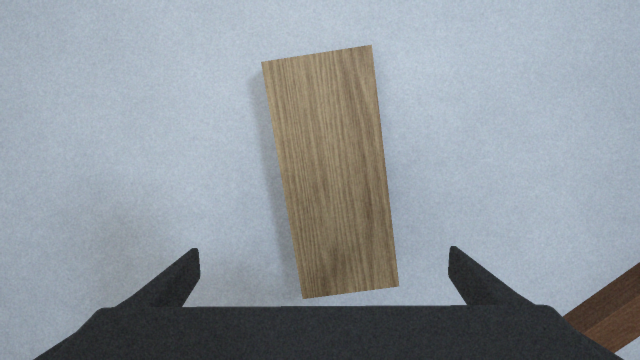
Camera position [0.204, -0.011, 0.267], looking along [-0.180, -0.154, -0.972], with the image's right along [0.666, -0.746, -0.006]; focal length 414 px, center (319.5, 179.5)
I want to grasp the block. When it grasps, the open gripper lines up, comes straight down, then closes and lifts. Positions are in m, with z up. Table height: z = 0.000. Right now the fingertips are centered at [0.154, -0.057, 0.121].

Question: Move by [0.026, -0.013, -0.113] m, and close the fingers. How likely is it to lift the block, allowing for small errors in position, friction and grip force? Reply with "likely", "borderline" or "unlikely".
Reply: unlikely

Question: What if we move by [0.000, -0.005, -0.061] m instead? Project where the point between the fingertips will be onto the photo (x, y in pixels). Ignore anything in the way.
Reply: [330, 217]
